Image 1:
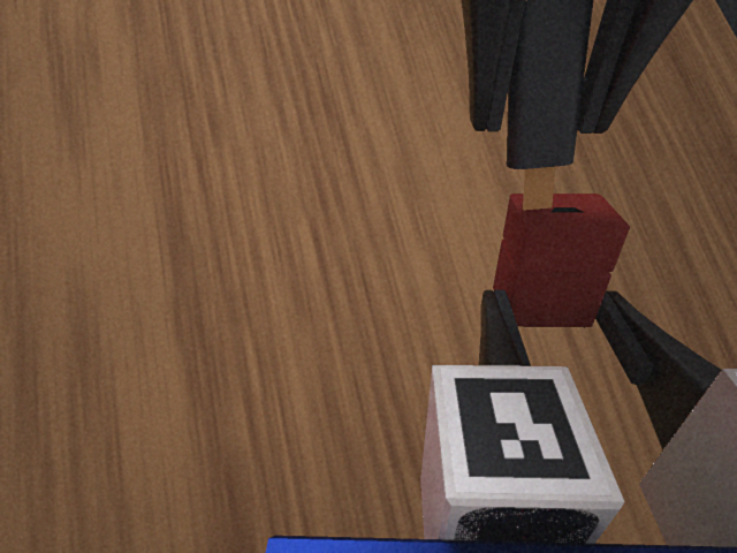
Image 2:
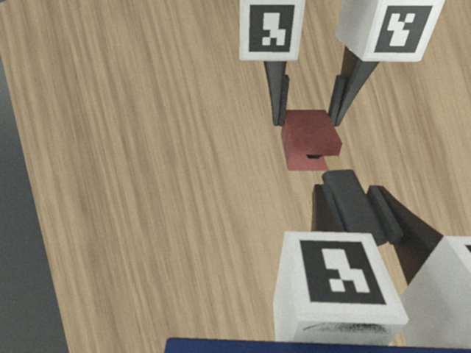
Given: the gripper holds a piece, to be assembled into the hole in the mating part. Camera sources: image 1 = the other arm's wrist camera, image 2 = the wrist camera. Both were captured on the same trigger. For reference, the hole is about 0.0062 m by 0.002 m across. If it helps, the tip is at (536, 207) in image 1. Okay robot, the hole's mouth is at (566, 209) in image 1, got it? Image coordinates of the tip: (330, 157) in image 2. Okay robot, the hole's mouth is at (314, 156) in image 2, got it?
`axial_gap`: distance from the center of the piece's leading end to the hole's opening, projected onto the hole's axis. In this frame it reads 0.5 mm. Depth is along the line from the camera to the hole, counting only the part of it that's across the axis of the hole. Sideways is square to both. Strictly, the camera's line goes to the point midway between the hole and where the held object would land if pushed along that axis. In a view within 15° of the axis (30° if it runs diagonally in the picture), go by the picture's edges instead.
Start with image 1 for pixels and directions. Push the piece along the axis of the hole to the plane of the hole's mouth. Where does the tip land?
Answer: (535, 210)
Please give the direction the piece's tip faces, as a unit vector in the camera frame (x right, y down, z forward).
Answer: [0.10, 0.89, 0.45]
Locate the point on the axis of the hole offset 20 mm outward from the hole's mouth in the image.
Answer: (597, 95)
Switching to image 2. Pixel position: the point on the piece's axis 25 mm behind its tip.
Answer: (357, 219)
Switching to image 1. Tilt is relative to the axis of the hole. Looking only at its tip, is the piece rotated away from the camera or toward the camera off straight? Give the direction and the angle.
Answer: Toward the camera, 5.2°
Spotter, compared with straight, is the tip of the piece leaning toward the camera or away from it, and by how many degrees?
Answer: Toward the camera, 5.2°
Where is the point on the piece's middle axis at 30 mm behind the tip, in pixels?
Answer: (550, 18)
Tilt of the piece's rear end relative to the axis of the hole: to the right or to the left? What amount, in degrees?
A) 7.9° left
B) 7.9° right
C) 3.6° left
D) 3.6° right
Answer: A
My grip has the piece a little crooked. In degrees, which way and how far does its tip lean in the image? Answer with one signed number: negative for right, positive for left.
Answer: -7.9°
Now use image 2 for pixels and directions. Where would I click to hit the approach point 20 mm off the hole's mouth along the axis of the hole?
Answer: (327, 197)
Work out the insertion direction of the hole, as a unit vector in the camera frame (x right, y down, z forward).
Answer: [0.01, -0.63, 0.78]
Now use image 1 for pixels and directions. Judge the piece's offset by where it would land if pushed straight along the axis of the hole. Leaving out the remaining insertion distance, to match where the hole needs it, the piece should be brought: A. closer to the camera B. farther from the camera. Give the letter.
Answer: B
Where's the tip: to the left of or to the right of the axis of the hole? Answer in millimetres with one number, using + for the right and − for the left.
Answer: -5.0
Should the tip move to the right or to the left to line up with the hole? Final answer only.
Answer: Right
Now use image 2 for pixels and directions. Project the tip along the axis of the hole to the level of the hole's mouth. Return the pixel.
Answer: (329, 156)
